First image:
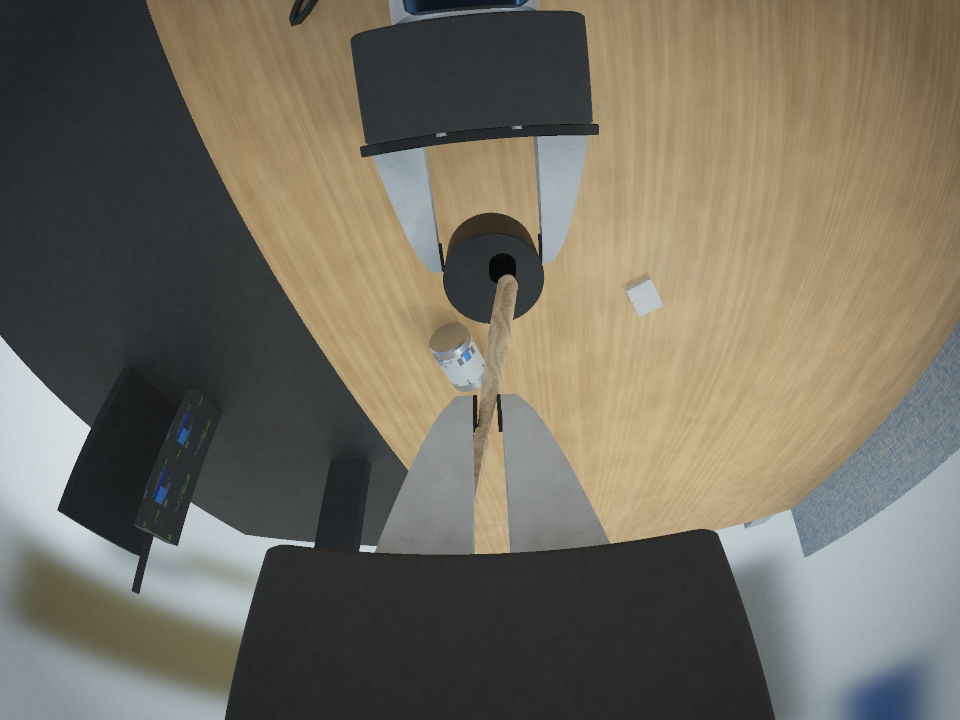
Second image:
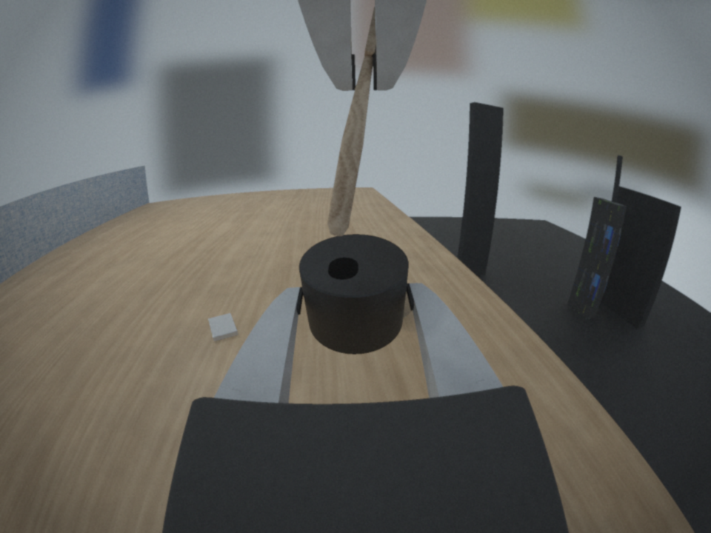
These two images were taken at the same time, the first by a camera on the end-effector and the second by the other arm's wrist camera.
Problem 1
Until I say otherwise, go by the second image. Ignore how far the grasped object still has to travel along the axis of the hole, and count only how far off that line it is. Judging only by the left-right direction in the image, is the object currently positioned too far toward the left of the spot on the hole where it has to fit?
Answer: Yes

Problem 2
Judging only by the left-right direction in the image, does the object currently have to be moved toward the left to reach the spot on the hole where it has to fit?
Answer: No

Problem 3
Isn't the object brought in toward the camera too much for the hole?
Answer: Yes

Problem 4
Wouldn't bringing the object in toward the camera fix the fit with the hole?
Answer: No

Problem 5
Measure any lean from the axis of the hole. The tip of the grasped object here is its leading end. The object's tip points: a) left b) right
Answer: a

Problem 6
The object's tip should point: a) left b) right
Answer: b

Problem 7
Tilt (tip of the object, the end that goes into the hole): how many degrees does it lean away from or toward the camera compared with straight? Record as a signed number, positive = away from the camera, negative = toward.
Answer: -18°

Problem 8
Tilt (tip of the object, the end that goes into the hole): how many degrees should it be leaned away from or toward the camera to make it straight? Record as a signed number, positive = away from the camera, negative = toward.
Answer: 18°

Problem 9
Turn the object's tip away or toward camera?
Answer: away
